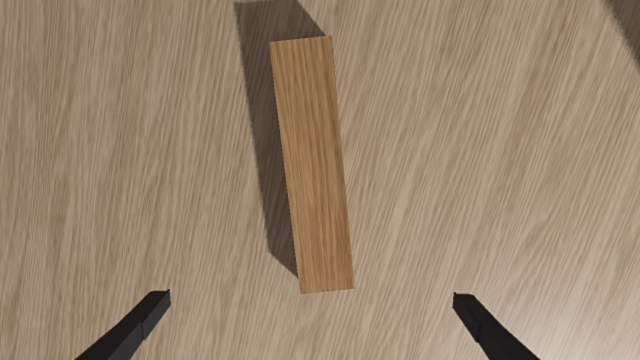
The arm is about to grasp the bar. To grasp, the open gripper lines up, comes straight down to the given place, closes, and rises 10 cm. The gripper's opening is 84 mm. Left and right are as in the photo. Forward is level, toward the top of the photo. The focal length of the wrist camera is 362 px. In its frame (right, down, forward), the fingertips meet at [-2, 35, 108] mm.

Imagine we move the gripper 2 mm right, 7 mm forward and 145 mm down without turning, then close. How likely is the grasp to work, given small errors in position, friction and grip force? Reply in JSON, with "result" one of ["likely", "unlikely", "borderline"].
{"result": "unlikely"}

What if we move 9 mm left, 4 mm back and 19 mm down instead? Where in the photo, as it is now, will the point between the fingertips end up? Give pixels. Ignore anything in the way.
[286, 280]

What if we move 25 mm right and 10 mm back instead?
[396, 328]

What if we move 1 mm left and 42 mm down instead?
[310, 245]

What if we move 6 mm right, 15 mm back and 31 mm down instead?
[327, 293]

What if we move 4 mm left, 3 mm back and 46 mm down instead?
[303, 247]

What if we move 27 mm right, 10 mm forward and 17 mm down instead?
[393, 244]

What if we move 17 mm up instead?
[312, 332]

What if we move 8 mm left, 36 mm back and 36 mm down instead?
[294, 333]
